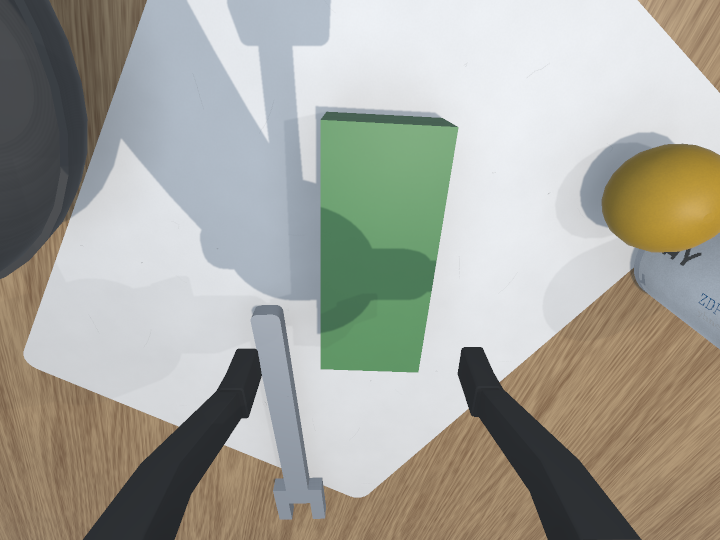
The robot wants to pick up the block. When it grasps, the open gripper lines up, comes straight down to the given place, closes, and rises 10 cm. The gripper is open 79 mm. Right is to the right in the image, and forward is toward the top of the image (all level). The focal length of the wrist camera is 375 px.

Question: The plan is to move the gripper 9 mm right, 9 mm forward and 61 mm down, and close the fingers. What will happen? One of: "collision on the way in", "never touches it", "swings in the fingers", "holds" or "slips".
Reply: never touches it

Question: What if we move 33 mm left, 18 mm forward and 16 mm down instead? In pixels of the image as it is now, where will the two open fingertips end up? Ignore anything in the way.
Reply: (183, 302) and (374, 301)

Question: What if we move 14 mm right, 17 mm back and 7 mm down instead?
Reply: (301, 381) and (482, 380)

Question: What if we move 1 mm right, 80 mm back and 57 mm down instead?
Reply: (297, 396) and (422, 395)
